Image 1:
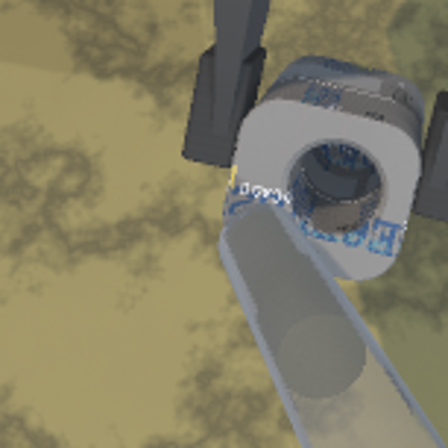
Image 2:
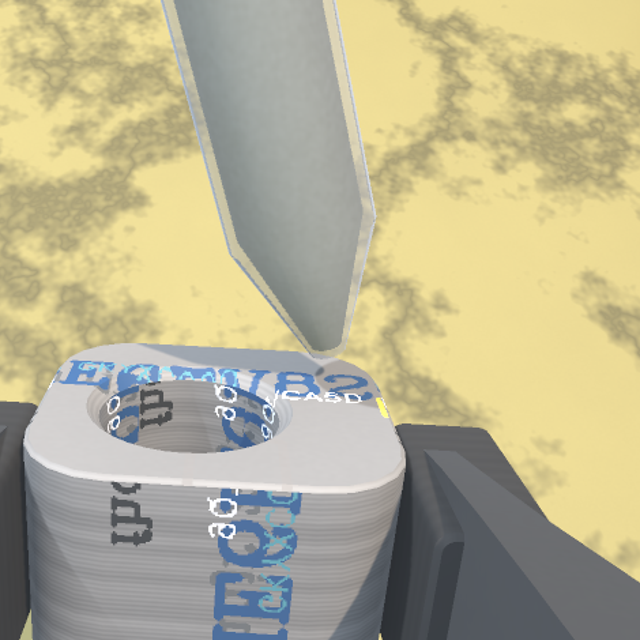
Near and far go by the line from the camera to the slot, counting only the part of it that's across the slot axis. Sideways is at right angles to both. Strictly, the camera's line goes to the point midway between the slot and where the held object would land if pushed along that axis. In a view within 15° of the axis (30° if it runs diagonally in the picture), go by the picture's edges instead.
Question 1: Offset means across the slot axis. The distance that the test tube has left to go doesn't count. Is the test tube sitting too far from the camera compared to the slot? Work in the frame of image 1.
Yes
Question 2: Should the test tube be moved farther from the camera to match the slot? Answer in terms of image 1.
No
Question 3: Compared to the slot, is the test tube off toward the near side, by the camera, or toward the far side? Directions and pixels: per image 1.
Toward the far side, 11.3 mm.
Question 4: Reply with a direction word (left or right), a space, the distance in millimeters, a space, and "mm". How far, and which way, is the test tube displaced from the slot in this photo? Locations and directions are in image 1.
left 12.1 mm
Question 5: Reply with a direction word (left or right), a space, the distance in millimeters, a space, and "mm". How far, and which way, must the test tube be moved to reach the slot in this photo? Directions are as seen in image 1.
right 12.1 mm
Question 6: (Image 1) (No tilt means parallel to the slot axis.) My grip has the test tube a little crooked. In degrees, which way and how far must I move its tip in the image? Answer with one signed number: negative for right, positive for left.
-17°
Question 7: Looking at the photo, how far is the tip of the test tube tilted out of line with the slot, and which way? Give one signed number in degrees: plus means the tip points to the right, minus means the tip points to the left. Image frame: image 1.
-17°
